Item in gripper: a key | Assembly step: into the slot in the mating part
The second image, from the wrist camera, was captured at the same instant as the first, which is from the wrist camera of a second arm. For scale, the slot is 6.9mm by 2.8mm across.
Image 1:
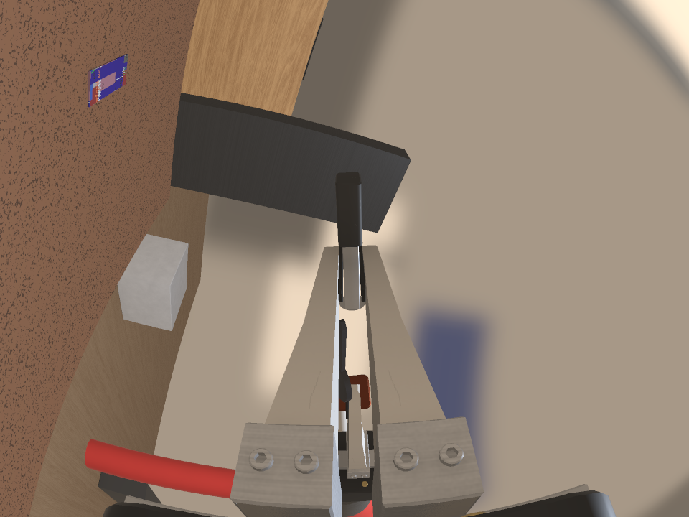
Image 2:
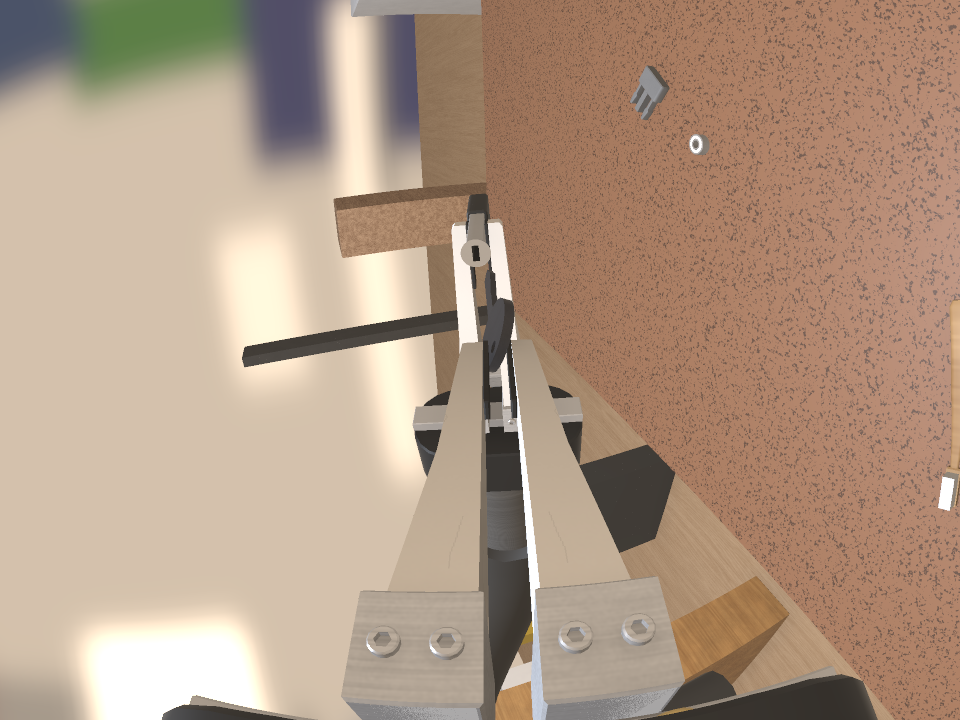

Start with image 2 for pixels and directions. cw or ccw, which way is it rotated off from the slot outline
cw
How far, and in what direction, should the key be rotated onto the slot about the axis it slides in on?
23 degrees counterclockwise
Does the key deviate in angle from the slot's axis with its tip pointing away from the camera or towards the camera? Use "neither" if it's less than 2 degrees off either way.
neither
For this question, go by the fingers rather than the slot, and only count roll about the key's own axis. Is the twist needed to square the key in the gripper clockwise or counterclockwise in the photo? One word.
counterclockwise
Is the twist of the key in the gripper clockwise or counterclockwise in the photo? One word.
clockwise
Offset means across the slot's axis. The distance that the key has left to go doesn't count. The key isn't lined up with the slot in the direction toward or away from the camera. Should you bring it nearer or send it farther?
Nearer
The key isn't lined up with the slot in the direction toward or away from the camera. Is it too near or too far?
Too far
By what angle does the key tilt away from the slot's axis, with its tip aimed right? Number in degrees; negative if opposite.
-4
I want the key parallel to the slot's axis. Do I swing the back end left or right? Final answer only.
left
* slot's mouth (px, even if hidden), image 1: x=352, y=302
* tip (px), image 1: x=342, y=320
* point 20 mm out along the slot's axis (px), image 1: x=353, y=333
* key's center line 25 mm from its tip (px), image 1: x=341, y=357
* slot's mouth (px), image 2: x=475, y=253
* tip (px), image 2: x=489, y=272
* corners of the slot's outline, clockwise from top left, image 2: x=471, y=245, x=478, y=245, x=480, y=260, x=473, y=261
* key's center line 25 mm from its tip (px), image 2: x=493, y=304
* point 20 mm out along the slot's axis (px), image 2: x=474, y=275
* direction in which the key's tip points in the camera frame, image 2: [-0.03, -0.60, 0.80]
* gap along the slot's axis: 5.9 mm
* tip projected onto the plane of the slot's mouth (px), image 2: x=489, y=265
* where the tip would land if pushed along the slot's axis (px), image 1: x=341, y=310
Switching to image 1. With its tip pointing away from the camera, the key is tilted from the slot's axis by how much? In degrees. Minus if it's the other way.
1
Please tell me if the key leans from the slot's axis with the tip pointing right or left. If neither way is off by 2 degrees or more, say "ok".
right
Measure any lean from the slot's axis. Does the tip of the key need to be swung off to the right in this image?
No.
